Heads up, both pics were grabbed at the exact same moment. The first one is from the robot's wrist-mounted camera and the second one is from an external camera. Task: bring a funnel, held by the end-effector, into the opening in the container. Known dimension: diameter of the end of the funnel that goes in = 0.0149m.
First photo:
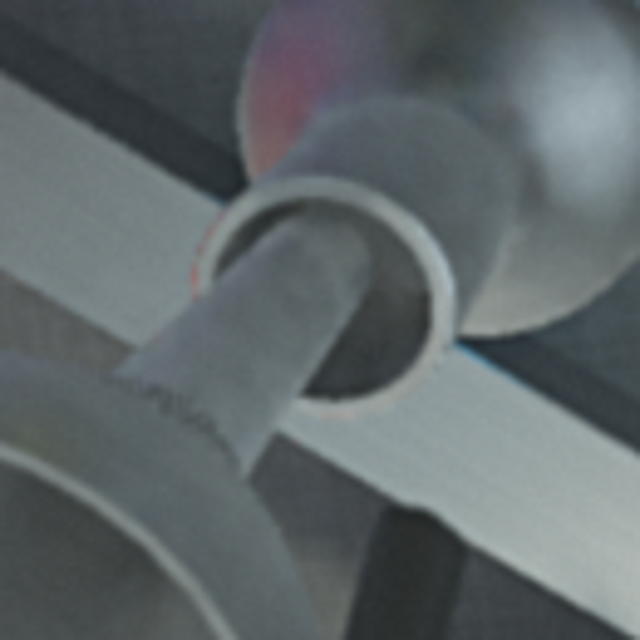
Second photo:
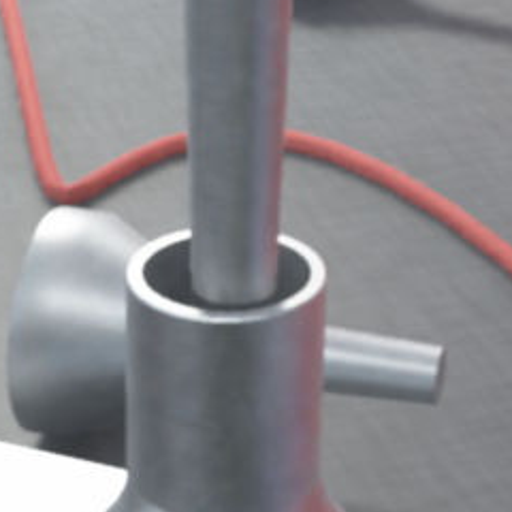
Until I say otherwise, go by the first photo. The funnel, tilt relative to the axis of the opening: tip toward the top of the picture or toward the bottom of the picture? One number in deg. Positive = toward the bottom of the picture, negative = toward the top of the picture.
0
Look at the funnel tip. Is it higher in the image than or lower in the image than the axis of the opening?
higher
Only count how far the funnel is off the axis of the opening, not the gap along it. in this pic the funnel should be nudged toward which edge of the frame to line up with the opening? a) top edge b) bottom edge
b
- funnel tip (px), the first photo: (317, 264)
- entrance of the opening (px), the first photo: (323, 301)
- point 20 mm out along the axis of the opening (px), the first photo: (260, 379)
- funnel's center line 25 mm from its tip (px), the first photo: (234, 360)
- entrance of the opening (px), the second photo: (226, 271)
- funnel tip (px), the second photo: (234, 284)
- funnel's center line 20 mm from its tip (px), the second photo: (235, 155)
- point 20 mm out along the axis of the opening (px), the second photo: (228, 143)
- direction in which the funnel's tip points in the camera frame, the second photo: [-0.04, 0.92, 0.40]
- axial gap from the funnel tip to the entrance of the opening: 0.0002 m
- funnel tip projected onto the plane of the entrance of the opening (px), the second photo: (234, 285)
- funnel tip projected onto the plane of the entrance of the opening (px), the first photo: (317, 263)
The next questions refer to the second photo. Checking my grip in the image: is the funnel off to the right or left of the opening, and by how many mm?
Right, 1.1 mm
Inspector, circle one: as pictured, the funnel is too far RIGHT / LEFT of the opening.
Right
